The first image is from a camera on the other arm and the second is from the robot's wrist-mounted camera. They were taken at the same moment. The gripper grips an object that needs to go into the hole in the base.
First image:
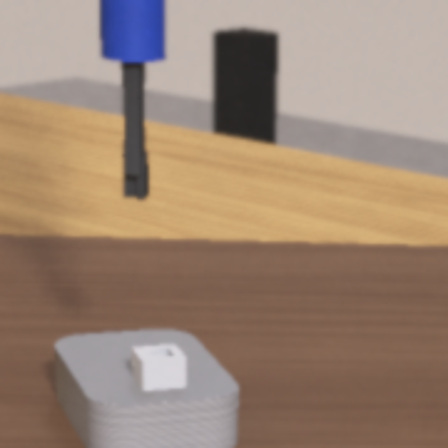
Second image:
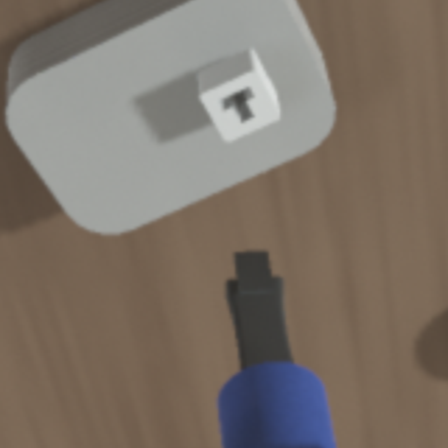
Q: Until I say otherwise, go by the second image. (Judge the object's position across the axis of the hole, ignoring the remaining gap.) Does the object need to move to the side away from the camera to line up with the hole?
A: No

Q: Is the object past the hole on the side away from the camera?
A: Yes

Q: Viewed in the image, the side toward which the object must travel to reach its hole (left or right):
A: Right

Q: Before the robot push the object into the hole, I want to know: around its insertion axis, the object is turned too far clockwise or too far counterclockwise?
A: Too far clockwise

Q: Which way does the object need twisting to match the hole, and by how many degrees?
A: Counterclockwise, 25.0°
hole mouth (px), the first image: (159, 352)
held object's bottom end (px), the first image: (135, 197)
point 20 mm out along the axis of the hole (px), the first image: (158, 249)
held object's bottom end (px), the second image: (250, 263)
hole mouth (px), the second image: (240, 107)
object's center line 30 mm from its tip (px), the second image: (276, 433)
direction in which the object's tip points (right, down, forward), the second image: [-0.10, -0.70, 0.70]
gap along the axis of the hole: 29.0 mm
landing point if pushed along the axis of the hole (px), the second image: (230, 134)
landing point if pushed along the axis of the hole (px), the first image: (137, 348)
